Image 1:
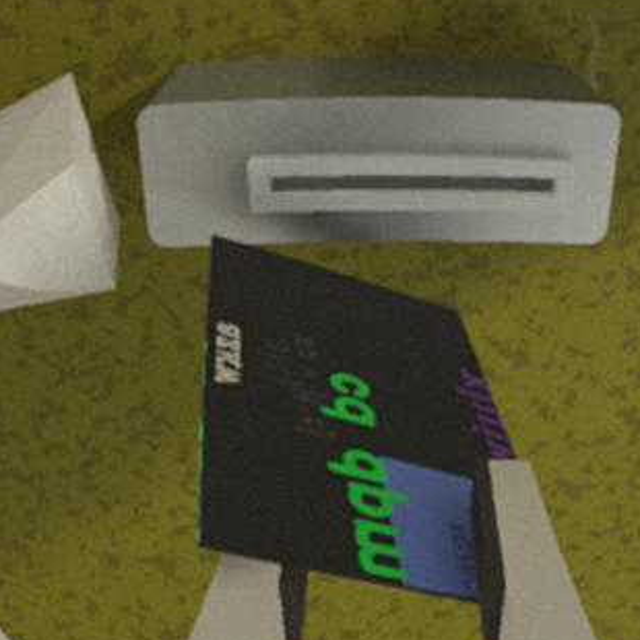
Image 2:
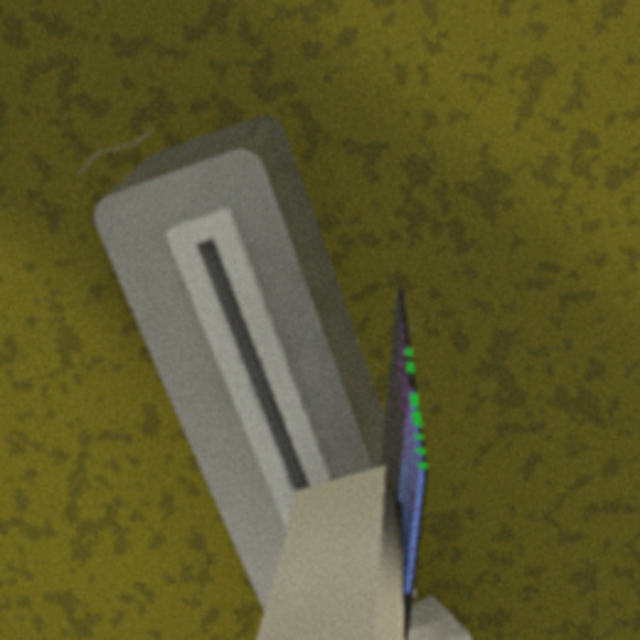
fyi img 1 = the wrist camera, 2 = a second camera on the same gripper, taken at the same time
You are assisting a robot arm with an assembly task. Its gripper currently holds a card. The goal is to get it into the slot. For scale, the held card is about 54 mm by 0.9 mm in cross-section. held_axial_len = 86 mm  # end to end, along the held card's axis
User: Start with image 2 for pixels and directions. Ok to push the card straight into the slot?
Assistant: No. Tilt the card's tail end 6° further from the camera, pivoting on its leading end. Roll it 23° anticlockwise, as seen from its tail end. Move the card 22.9 mm to the left and 5.4 mm nearer to the camera. Then slide it straight in.
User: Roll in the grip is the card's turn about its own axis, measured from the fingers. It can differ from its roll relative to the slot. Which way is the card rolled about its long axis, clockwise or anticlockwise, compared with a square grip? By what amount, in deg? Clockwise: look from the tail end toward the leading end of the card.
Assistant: clockwise, 24°
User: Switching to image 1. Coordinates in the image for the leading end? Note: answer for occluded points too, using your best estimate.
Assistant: (339, 274)
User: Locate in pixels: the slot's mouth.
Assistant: (413, 183)
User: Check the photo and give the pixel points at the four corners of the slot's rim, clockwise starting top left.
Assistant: (269, 178), (554, 179), (553, 193), (270, 193)
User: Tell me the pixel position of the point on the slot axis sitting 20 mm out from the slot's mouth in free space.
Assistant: (421, 221)
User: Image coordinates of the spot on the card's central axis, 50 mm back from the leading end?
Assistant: (369, 420)
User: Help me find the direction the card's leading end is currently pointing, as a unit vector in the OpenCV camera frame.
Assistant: [-0.14, -0.66, 0.74]
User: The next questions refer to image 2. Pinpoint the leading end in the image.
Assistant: (385, 437)
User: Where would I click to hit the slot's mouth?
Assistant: (261, 387)
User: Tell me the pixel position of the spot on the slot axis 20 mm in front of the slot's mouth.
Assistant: (248, 435)
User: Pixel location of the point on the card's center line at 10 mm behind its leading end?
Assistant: (386, 457)
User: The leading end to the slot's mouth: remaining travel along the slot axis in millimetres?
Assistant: 2.8 mm
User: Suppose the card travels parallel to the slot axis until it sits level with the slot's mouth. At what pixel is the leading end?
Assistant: (385, 430)
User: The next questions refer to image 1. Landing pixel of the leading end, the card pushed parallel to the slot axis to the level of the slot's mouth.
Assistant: (339, 268)
